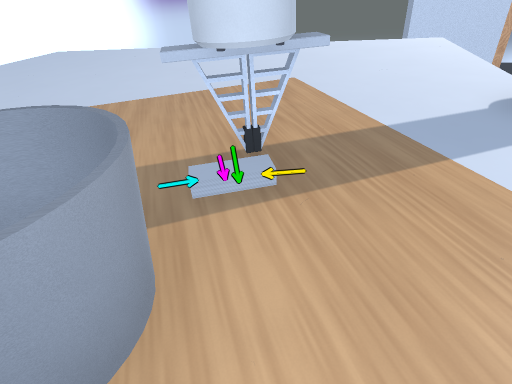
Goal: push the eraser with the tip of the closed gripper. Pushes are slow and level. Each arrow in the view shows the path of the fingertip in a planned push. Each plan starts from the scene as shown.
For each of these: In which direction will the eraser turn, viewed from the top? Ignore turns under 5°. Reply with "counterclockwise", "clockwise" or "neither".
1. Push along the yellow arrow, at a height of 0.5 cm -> neither
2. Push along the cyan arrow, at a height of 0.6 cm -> neither
